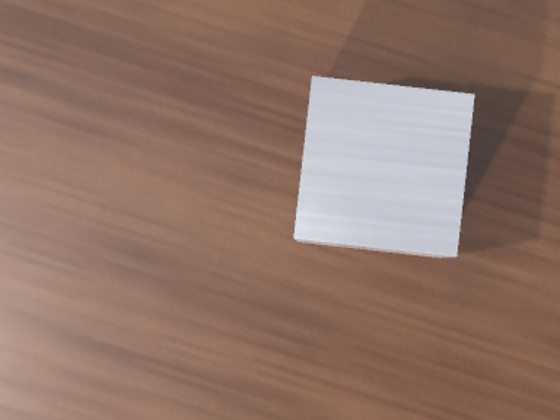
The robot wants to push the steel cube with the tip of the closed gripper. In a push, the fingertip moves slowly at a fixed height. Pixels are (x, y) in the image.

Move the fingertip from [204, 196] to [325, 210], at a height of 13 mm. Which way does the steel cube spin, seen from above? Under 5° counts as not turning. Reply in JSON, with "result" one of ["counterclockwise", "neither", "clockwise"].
{"result": "counterclockwise"}
